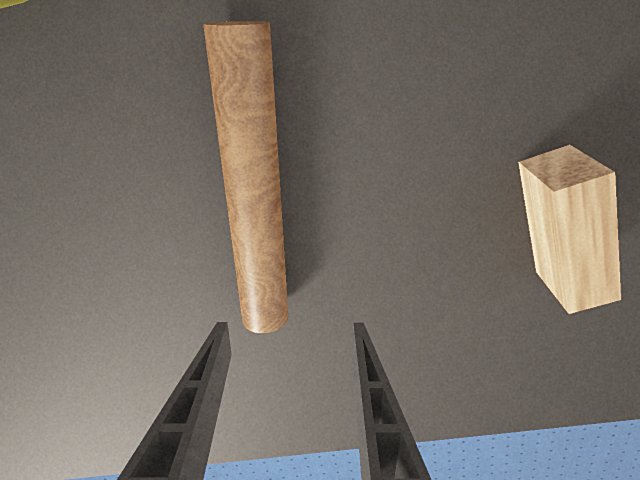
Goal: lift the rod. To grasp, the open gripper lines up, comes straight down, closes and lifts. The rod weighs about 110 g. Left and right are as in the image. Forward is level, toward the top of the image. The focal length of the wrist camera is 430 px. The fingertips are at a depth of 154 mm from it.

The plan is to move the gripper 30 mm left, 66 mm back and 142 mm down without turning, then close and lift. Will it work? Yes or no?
Yes
